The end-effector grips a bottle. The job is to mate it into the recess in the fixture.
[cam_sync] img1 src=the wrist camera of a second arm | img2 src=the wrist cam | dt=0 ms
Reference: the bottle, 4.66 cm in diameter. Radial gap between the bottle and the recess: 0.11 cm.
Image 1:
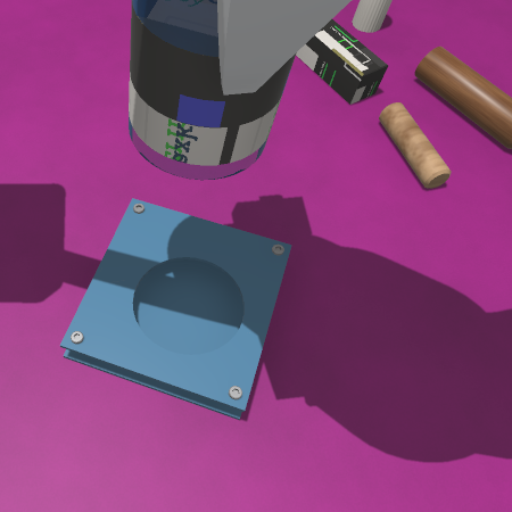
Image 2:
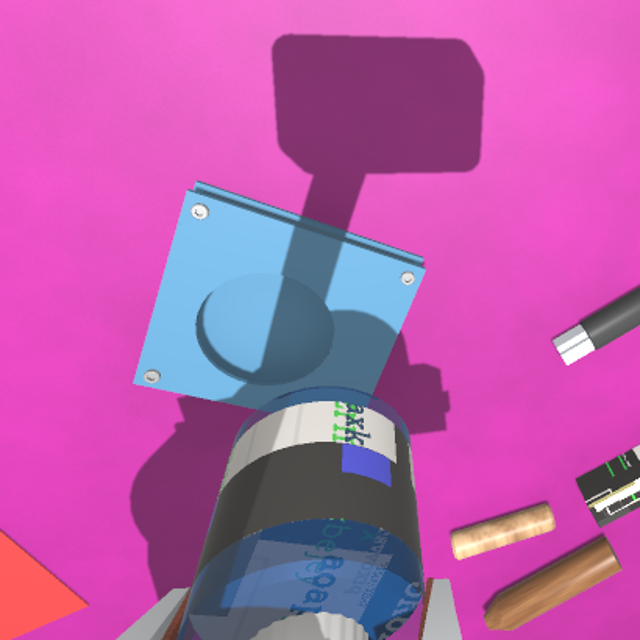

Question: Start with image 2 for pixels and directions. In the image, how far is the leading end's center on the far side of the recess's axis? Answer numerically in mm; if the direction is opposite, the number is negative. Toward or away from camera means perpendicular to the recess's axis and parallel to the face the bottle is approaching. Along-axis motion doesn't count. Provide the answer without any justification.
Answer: -8.1
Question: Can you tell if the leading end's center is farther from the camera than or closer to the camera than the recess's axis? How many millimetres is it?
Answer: closer, 8.1 mm
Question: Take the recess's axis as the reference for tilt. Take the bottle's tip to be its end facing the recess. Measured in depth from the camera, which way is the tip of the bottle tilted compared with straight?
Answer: Toward the camera
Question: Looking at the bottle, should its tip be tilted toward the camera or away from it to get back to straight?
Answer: away
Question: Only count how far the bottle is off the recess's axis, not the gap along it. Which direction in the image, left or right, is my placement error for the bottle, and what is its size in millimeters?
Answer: Right, 24.5 mm
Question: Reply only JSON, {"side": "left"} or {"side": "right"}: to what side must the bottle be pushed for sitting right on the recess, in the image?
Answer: {"side": "left"}
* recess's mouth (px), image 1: (188, 303)
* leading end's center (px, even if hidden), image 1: (196, 132)
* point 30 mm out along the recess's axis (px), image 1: (195, 265)
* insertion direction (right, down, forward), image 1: [0.00, 0.48, 0.87]
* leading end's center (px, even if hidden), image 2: (325, 450)
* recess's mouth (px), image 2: (267, 331)
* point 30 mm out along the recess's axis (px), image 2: (253, 376)
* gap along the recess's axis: 73.0 mm
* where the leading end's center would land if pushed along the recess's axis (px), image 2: (337, 323)
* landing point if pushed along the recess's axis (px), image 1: (180, 254)
